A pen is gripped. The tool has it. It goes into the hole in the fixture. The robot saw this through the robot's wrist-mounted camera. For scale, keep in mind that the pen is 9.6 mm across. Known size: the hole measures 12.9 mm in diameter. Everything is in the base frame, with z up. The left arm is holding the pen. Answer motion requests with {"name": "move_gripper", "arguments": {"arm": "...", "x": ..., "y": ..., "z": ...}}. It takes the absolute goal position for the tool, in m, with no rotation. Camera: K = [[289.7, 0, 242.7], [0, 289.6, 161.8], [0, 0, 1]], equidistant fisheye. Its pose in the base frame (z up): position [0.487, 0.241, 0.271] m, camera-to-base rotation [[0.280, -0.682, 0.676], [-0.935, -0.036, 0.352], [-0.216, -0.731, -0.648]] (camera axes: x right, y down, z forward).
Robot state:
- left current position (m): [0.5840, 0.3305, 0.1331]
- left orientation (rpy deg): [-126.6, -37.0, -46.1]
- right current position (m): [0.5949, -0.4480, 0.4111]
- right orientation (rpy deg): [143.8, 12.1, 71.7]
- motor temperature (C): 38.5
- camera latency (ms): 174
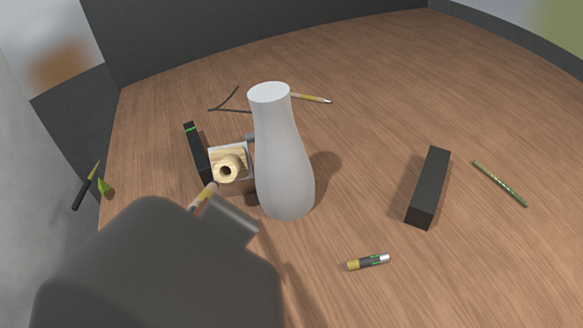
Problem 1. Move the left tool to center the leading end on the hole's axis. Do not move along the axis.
{"name": "move_gripper", "arguments": {"arm": "left", "x": 0.5870, "y": 0.3270, "z": 0.1362}}
